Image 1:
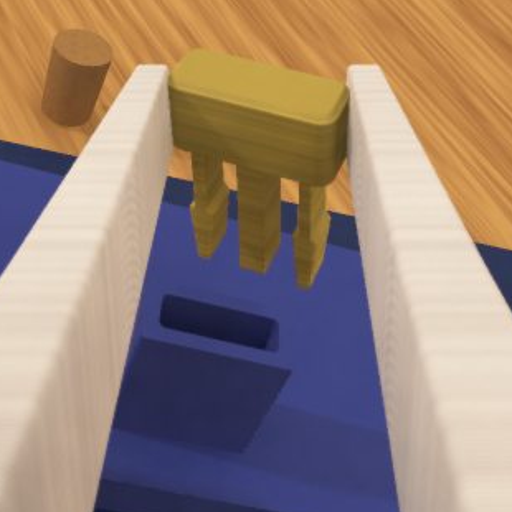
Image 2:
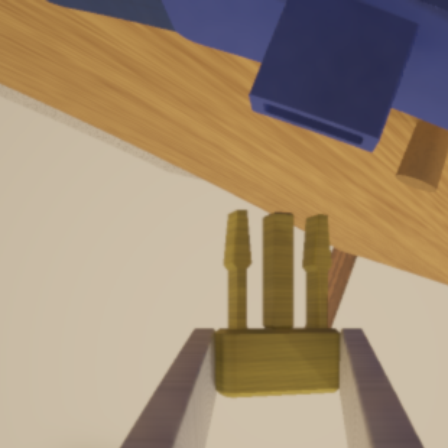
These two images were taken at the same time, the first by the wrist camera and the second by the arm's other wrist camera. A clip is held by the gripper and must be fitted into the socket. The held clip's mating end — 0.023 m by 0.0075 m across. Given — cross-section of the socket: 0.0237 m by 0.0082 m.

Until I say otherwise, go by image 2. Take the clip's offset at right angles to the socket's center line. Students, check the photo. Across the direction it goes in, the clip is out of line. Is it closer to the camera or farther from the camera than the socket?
Closer
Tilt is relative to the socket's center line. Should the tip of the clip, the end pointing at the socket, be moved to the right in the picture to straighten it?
Yes
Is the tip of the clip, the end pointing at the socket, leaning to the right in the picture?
No
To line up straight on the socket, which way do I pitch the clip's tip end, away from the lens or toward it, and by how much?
Toward the lens, 3°
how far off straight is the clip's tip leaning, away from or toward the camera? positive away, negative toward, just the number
+3°
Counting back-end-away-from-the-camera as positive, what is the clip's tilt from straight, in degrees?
-3 degrees
